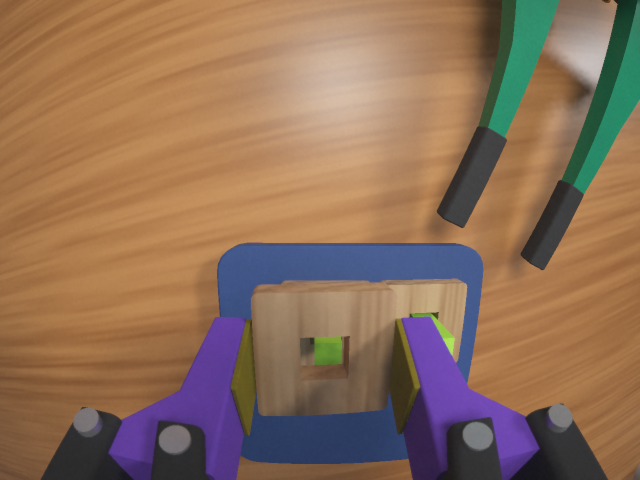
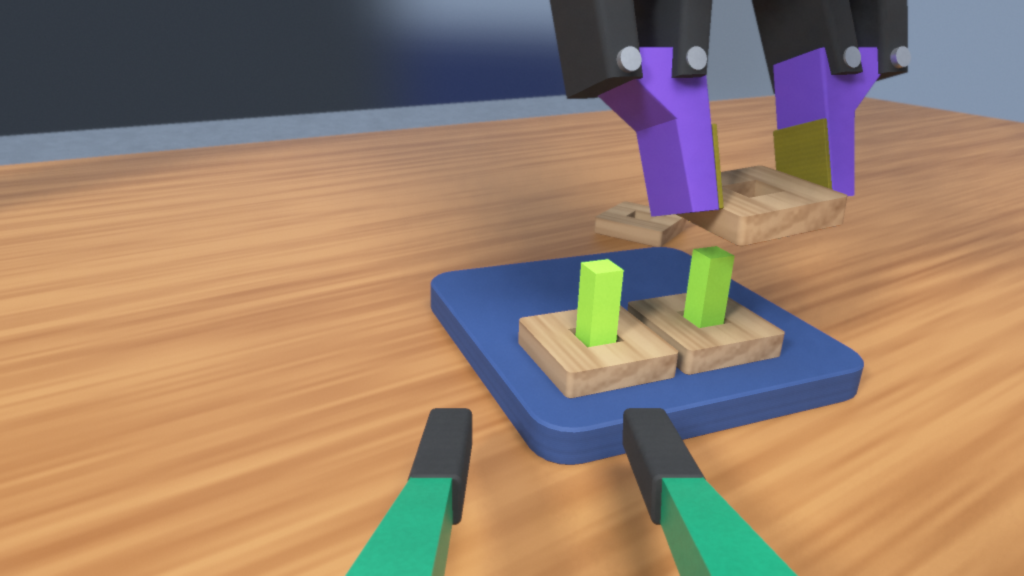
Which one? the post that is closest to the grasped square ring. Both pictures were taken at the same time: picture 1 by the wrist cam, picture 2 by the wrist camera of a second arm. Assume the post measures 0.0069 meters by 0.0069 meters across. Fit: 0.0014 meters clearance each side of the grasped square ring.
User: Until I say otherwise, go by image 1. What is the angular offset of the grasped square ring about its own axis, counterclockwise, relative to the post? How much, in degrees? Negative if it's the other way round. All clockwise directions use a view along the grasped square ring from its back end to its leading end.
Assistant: 0
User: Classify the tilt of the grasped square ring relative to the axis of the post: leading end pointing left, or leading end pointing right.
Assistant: left
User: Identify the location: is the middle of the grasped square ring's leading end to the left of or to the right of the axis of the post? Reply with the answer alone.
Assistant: left
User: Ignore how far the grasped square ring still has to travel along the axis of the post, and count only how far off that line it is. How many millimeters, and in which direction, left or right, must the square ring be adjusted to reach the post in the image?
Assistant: 1.3 mm, right
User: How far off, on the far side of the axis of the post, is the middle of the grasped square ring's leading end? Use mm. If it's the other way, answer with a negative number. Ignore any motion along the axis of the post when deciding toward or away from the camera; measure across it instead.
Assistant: -8.2
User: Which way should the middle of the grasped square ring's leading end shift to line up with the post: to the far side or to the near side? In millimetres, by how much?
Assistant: far side, 8.2 mm
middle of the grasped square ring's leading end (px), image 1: (321, 345)
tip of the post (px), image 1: (328, 355)
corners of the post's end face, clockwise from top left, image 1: (314, 343), (341, 343), (341, 366), (314, 367)
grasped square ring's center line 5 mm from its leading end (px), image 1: (324, 355)
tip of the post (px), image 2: (713, 252)
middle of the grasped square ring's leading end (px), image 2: (750, 216)
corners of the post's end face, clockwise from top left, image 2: (693, 248), (716, 246), (734, 255), (710, 258)
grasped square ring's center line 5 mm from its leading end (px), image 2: (752, 195)
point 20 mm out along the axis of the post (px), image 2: (726, 170)
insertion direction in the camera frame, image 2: [-0.04, 0.92, 0.39]
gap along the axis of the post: 11.4 mm
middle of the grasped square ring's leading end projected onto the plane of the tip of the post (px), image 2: (741, 263)
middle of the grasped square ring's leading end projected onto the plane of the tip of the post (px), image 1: (320, 326)
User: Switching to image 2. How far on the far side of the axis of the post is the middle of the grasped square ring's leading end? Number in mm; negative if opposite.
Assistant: -4.9
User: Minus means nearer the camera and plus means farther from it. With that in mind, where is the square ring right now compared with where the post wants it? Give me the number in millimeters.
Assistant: -4.9 mm
